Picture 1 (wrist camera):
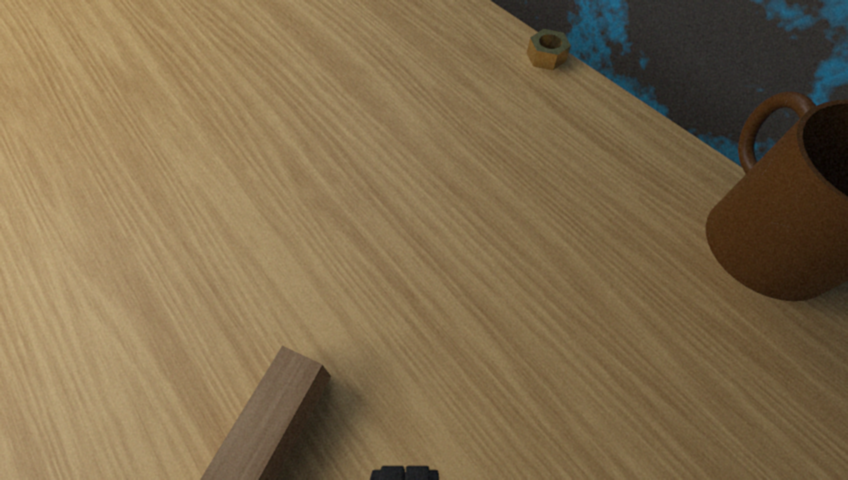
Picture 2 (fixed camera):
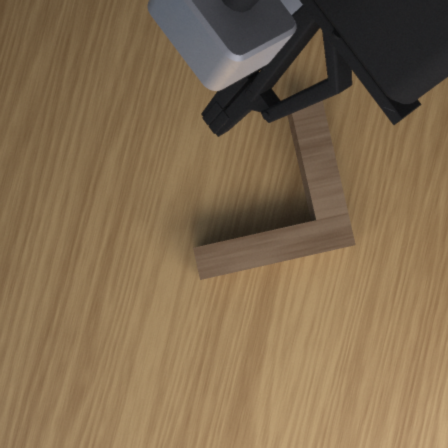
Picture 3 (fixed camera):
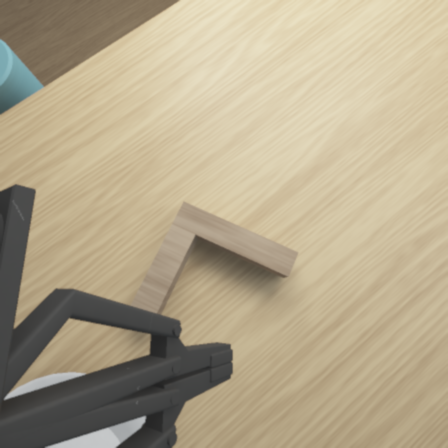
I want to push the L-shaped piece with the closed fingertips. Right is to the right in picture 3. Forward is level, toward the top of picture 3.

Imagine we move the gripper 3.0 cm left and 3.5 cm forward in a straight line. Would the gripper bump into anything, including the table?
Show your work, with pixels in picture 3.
Path of the gripper's tip: (223, 359) to (171, 295)
Height above the table: 14.1 cm to 14.1 cm
Nothing is in the way.
Answer: No.
